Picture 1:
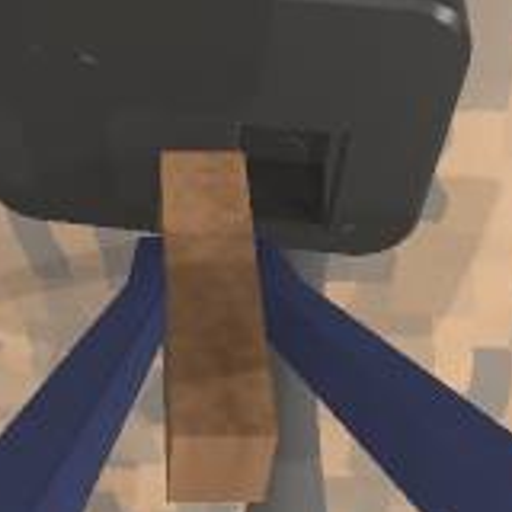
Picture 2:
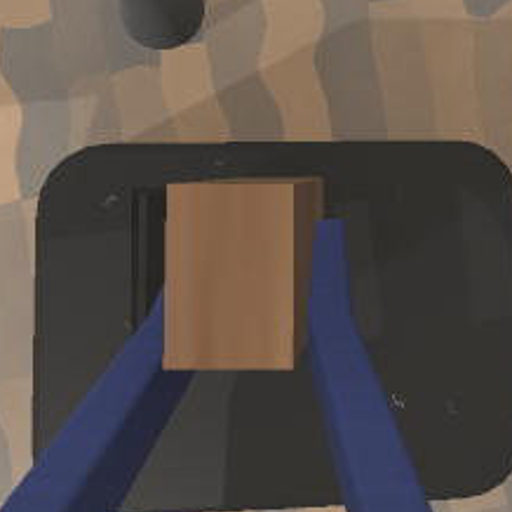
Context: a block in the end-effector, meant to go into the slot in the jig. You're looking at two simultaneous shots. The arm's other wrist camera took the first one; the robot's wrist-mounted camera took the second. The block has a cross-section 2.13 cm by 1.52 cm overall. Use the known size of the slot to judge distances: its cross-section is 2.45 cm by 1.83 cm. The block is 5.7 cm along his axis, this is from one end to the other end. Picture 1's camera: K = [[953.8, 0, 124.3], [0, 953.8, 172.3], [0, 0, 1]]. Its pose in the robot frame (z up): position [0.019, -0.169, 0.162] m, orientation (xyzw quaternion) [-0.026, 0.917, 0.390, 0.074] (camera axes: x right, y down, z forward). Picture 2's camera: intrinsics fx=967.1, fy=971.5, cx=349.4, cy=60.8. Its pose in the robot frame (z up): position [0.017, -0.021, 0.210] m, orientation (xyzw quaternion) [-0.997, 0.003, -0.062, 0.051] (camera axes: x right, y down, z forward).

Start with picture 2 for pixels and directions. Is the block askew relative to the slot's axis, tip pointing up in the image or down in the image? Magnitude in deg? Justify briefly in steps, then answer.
Tip at (280, 239)
50 mm back along its center line: (238, 269)
If it were straight, that would be at (301, 271)
The difference has a component of 2.1 px up in the image
At about 8.18 px/mm, that's 2.1 / 8.18 = 0.3 mm
Its rear end leans asin(0.3 / 50) = 0° that way
Answer: 0°

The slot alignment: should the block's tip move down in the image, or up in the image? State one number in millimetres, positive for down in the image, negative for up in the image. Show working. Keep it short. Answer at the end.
Tip at (280, 239), slot at (191, 263)
Gap along the axis ≈ 1.4 mm
Pushed straight in, it lands at (280, 238)
Its miss has a component of 23.8 px up in the image
Scale that way ≈ 5.78 px/mm
Offset = 23.8 / 5.78 = 4.1 mm
Answer: 4.1

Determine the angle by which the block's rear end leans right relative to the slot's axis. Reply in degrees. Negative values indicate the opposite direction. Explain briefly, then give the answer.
Tip at (280, 239)
50 mm back along its center line: (238, 269)
If it were straight, that would be at (301, 271)
The difference has a component of 62.9 px left
At about 8.03 px/mm, that's 62.9 / 8.03 = 7.8 mm
Its rear end leans asin(7.8 / 50) = 9° that way, so its tip points right
Answer: -9

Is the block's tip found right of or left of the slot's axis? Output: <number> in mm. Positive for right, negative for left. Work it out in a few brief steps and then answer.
Tip at (280, 239), slot at (191, 263)
Gap along the axis ≈ 1.4 mm
Pushed straight in, it lands at (280, 238)
Its miss has a component of 88.7 px right
Scale that way ≈ 5.71 px/mm
Offset = 88.7 / 5.71 = 15.5 mm
Answer: 15.5
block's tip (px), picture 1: (199, 191)
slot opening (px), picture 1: (283, 180)
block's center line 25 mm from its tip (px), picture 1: (206, 297)
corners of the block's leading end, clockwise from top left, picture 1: (161, 152), (243, 152), (234, 227), (158, 227)
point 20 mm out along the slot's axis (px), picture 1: (278, 263)
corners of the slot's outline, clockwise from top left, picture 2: (138, 193), (243, 191), (243, 333), (136, 337)
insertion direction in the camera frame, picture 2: [-0.12, 0.10, 0.99]
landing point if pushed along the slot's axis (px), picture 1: (199, 185)
